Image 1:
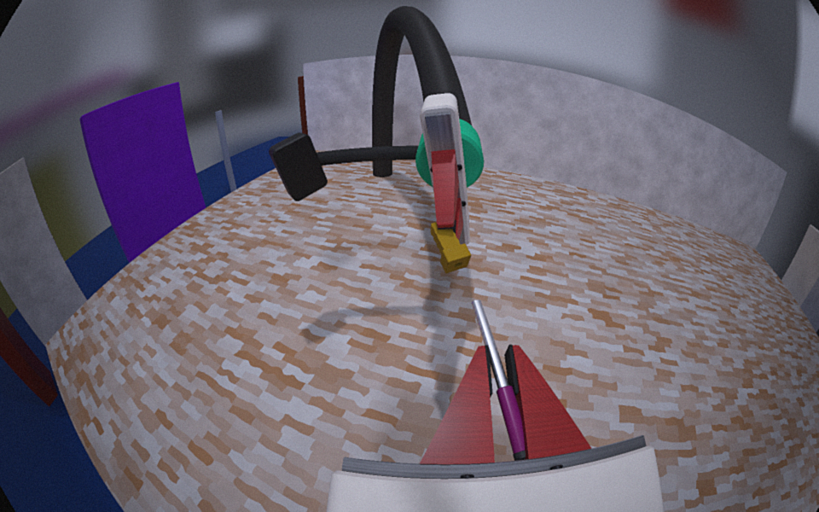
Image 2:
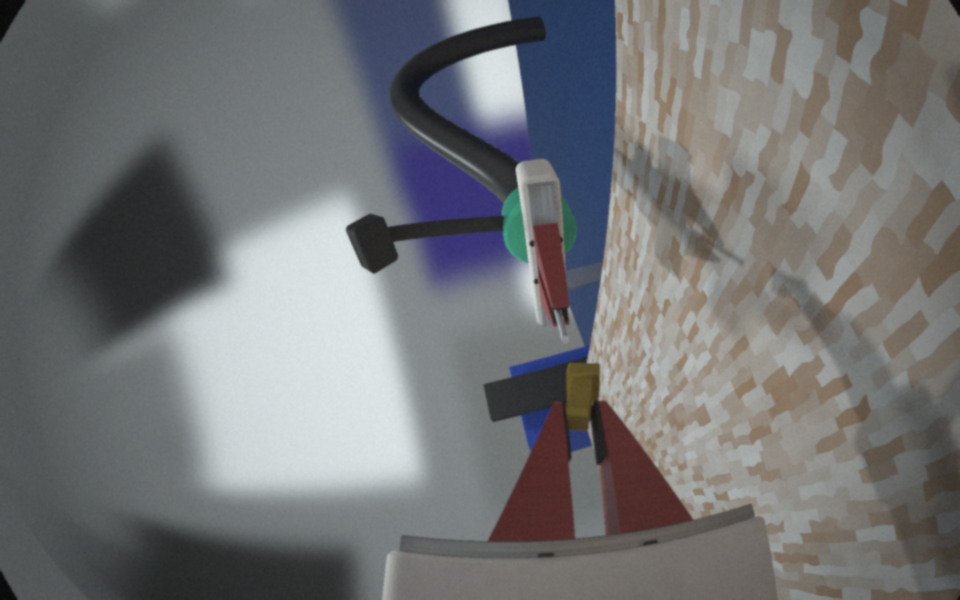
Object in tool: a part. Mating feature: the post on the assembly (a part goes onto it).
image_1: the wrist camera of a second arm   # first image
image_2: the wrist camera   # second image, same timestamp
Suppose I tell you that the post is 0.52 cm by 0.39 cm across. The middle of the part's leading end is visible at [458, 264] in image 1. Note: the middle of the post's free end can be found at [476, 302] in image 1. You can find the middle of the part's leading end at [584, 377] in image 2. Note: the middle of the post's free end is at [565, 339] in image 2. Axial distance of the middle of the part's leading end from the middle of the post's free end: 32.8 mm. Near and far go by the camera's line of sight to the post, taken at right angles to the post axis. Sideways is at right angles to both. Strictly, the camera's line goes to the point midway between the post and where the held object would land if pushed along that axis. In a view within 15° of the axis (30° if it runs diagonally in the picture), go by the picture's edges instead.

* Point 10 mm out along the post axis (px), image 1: [471, 288]
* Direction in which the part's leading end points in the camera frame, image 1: [0.35, 0.81, -0.47]
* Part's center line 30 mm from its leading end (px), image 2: [577, 417]
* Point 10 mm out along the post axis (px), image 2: [568, 351]
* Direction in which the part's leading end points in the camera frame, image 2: [0.32, -0.33, 0.89]
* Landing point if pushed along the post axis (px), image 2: [572, 336]
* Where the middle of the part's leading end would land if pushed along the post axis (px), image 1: [472, 307]
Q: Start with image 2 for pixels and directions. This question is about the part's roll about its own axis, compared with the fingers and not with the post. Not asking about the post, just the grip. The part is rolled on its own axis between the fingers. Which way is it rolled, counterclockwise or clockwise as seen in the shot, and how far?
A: Counterclockwise, 7°
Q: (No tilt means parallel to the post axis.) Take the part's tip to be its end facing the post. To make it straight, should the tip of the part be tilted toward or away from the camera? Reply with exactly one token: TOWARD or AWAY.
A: TOWARD
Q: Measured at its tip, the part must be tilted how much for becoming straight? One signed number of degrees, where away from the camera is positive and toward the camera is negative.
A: -15°
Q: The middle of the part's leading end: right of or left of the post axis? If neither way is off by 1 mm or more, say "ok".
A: Right
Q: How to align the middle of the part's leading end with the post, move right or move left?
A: Left
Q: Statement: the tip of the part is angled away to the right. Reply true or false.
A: true
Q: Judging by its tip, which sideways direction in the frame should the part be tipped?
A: Left
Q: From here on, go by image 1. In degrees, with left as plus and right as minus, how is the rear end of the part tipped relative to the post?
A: +7°
